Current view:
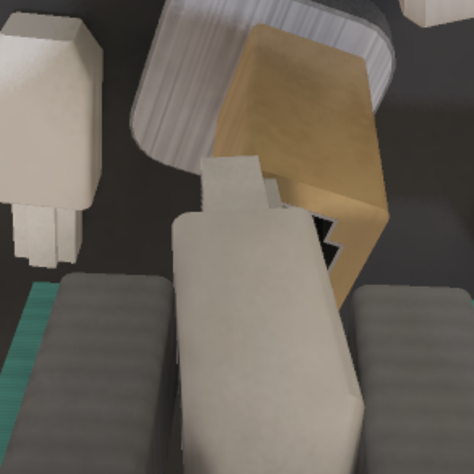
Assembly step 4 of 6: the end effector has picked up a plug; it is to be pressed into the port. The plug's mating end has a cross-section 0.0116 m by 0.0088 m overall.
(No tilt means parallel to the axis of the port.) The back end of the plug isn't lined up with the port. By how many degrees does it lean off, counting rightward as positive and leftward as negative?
+8°
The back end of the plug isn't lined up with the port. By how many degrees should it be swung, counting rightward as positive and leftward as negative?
-8°
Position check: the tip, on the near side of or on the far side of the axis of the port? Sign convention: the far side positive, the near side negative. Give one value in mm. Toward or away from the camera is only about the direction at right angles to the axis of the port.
-9
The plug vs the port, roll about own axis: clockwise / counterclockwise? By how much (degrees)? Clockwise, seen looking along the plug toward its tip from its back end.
counterclockwise, 19°
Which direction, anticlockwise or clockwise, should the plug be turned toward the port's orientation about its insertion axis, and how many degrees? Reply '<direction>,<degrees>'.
clockwise,19
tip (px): (228, 196)
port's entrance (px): (289, 249)
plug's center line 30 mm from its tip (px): (257, 381)
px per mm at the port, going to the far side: 6.3
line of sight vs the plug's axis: 35°
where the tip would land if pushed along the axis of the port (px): (229, 186)
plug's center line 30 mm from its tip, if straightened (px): (210, 379)
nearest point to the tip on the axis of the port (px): (289, 260)
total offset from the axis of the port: 12 mm
